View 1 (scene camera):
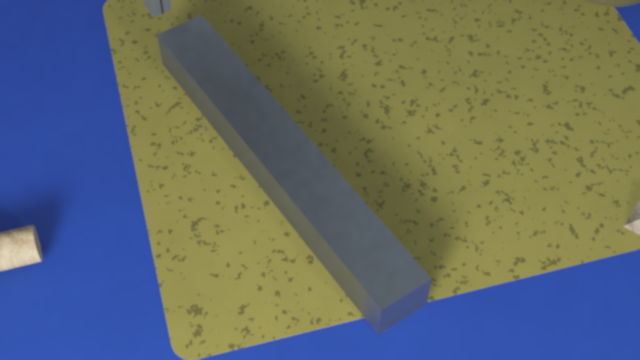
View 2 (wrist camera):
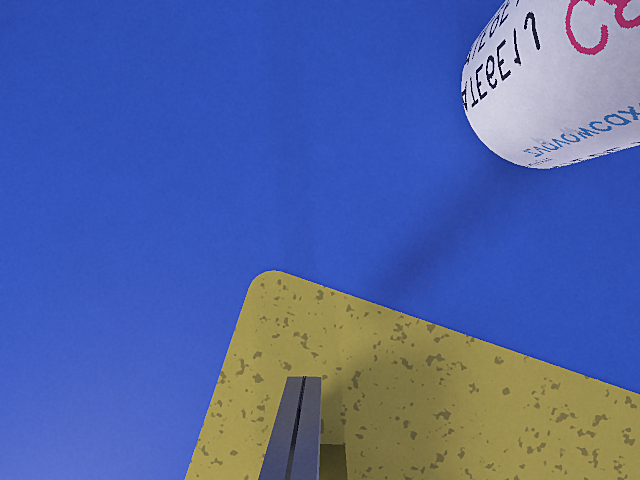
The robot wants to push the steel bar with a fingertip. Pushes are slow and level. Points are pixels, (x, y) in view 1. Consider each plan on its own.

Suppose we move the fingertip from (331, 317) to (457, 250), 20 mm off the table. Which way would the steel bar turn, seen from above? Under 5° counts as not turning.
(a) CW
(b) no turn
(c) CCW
c

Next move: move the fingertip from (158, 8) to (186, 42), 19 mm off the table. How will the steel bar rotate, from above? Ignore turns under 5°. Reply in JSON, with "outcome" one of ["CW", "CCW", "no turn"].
{"outcome": "no turn"}

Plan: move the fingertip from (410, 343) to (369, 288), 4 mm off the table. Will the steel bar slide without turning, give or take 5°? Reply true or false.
true

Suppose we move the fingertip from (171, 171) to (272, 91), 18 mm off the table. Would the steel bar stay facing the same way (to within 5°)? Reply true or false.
false

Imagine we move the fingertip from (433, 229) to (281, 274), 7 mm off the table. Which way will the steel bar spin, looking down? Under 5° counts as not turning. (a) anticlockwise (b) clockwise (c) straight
b

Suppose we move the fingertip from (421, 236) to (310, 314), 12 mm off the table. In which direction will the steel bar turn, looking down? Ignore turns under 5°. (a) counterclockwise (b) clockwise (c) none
b

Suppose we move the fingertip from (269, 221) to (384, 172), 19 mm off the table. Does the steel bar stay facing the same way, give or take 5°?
No

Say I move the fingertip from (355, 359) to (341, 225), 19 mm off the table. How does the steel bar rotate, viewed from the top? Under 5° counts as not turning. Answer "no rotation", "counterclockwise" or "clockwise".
counterclockwise

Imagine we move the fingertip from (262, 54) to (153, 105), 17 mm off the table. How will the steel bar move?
It slides, and turns counterclockwise by about 25° (seen from above).
